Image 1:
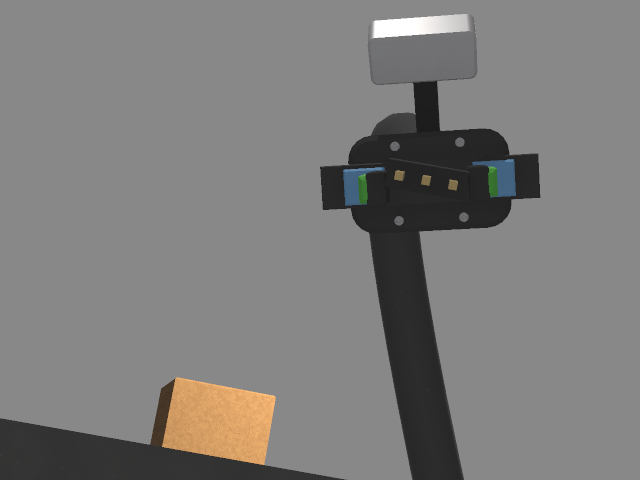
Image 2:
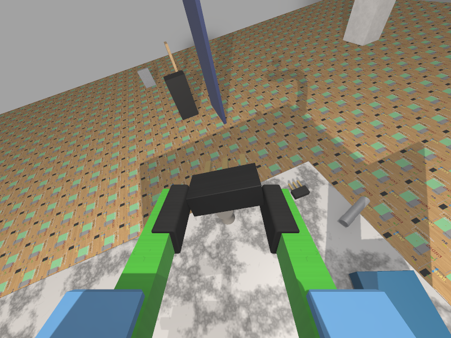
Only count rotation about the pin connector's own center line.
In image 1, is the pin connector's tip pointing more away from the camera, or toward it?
toward
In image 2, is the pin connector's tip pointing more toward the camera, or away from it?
away
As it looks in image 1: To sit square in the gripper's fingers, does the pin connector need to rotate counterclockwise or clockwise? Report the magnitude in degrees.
13° counterclockwise
